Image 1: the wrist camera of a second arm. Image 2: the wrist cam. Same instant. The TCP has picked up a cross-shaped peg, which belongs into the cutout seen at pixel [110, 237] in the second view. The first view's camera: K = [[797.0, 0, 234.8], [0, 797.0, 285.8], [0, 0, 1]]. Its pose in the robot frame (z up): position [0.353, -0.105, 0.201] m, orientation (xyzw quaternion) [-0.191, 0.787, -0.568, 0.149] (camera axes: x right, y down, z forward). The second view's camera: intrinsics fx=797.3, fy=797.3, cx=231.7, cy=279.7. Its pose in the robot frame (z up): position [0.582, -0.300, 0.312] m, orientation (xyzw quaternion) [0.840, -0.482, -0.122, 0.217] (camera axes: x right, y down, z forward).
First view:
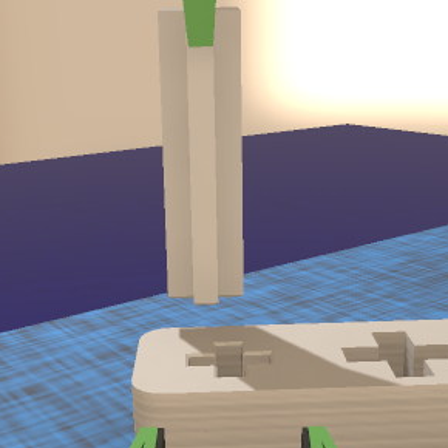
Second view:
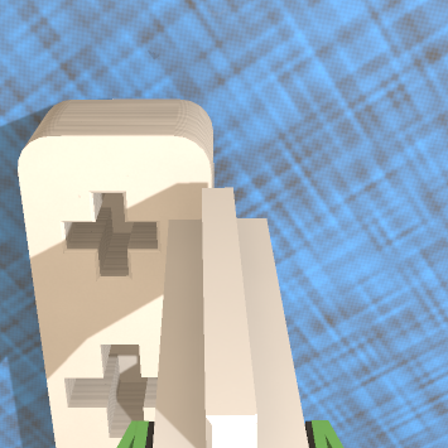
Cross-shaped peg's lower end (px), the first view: (205, 295)
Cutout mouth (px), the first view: (229, 358)
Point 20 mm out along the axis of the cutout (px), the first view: (228, 302)
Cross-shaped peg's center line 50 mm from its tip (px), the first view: (202, 159)
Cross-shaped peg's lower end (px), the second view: (217, 231)
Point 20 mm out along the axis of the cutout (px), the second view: (101, 268)
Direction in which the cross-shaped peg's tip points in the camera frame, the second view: [-0.04, -0.49, 0.87]
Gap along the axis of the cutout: 11.9 mm
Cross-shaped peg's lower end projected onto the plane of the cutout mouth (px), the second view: (218, 214)
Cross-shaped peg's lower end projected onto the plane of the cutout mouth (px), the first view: (206, 324)
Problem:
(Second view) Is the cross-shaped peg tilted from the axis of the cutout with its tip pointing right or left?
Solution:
Left
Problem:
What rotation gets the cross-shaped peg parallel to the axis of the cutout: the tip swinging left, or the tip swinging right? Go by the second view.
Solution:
Right
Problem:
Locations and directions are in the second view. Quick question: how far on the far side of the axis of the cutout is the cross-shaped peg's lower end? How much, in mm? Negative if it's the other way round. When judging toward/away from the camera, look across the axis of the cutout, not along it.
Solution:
-13.6
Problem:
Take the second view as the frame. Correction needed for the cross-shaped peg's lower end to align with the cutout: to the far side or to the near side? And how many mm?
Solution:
Far side, 13.6 mm
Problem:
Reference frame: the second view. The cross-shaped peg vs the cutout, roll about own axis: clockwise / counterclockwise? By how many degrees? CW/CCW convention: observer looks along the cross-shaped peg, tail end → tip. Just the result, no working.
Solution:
0 degrees
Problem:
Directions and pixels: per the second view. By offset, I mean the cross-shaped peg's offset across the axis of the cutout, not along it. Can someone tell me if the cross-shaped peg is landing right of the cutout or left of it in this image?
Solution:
It's landing right of it.
